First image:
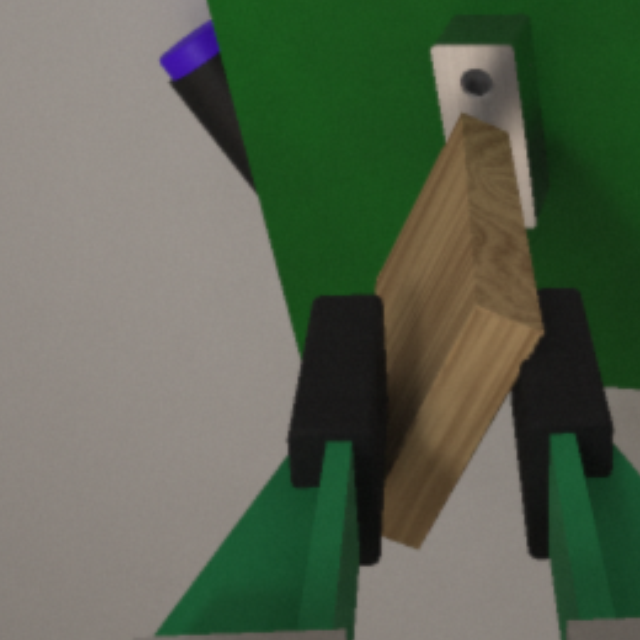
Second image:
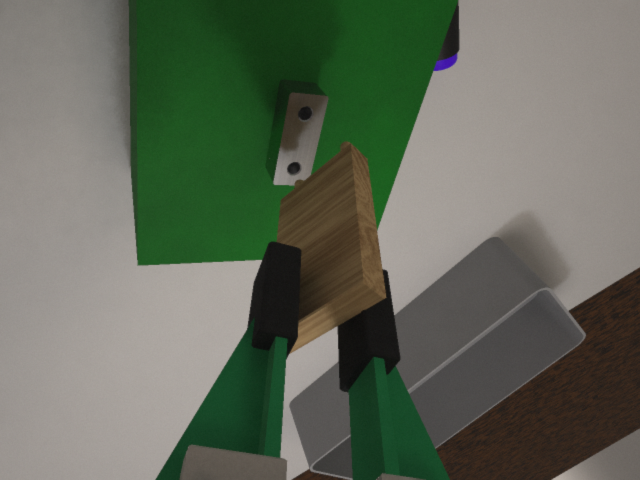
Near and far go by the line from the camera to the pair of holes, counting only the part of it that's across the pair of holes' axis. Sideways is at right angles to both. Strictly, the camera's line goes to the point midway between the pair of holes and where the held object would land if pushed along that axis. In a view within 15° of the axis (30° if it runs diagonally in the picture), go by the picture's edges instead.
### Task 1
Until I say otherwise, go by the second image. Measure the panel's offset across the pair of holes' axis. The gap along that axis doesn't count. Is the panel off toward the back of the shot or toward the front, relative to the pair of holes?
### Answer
Toward the back
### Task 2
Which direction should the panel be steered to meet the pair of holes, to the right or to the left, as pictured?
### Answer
It should be steered to the left.
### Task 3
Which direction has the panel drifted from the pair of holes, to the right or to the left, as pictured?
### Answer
It has drifted to the right.
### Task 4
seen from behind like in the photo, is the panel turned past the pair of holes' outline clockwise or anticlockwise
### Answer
clockwise
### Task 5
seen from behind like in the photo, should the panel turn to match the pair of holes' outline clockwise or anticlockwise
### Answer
anticlockwise
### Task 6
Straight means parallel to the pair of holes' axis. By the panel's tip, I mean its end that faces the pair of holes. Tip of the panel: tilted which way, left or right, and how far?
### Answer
18° to the right
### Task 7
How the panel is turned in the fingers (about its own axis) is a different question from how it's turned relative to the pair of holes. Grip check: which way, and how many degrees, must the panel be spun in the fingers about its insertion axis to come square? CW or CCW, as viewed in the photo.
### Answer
CCW 27°
